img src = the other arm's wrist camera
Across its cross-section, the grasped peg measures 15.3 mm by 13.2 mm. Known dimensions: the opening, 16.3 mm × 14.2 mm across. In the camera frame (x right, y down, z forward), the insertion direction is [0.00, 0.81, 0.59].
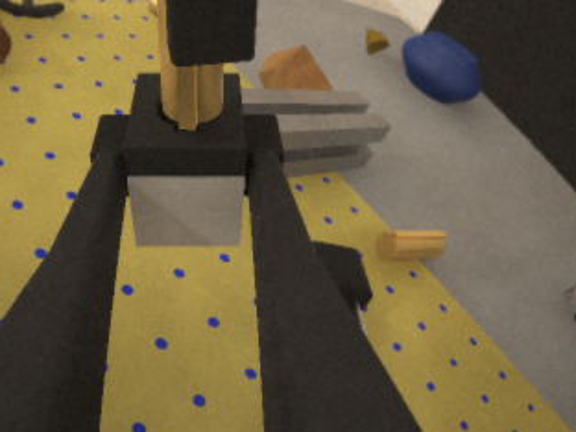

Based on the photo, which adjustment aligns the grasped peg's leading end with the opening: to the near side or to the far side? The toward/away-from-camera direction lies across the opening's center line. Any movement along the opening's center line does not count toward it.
Far side
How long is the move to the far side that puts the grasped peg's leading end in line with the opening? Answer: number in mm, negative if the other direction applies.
7.1
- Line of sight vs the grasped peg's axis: 55°
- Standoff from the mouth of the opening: 5.1 mm
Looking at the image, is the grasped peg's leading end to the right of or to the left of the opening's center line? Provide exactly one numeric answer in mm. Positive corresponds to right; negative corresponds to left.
1.3
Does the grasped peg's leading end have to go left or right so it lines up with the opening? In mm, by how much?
1.3 mm left
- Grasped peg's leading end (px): [192, 105]
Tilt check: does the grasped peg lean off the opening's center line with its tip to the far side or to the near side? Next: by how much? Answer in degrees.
0°
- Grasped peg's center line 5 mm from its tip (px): [192, 85]
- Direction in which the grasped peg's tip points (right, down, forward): [0.00, 0.81, 0.59]
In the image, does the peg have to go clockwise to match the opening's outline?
No.
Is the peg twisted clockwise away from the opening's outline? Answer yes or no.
Yes
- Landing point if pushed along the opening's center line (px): [192, 124]
